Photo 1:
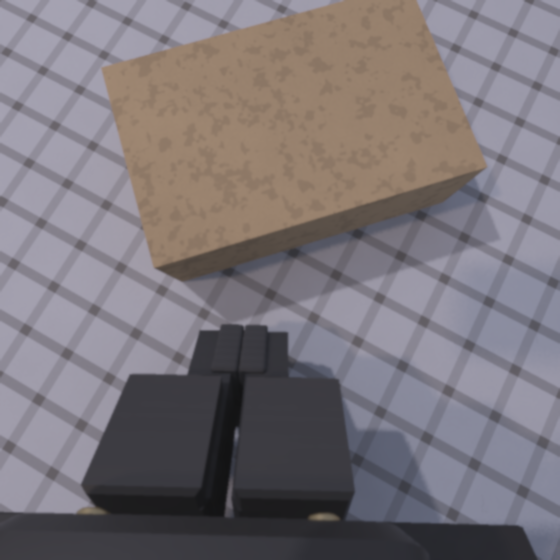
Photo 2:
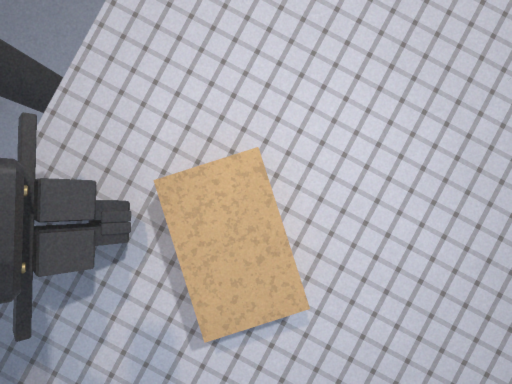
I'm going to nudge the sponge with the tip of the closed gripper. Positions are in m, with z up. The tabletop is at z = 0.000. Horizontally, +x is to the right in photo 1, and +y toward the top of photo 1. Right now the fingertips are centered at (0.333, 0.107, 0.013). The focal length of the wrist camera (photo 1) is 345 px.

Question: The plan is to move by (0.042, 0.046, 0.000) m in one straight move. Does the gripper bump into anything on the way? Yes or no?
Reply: Yes

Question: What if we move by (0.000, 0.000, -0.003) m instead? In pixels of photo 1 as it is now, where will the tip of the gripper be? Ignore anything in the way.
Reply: (247, 354)

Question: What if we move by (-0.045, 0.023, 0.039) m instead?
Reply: (1, 248)
